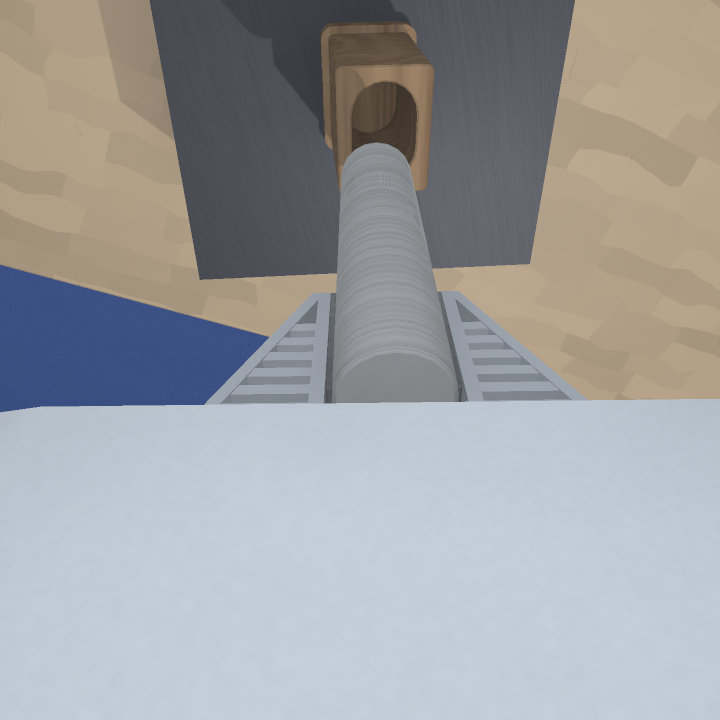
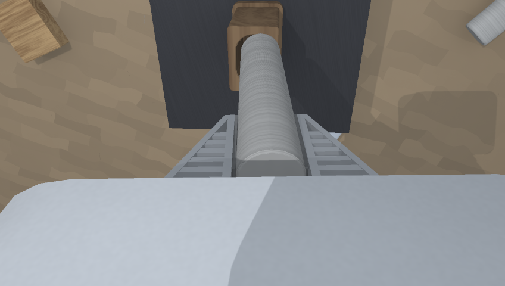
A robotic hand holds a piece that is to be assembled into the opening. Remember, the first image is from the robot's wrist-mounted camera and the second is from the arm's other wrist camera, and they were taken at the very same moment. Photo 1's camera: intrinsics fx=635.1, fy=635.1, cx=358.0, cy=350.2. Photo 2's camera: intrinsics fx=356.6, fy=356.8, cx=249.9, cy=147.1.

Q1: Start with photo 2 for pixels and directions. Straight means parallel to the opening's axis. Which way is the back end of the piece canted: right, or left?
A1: It's canted right.
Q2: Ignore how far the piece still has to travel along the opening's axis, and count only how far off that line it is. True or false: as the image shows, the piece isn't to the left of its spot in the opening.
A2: True
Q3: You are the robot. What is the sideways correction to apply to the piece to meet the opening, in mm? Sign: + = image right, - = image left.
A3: -3.1 mm
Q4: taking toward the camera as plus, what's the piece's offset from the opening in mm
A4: +7.7 mm
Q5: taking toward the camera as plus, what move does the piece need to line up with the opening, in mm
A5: -7.7 mm
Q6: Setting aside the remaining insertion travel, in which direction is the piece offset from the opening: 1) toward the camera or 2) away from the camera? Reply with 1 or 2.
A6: 1
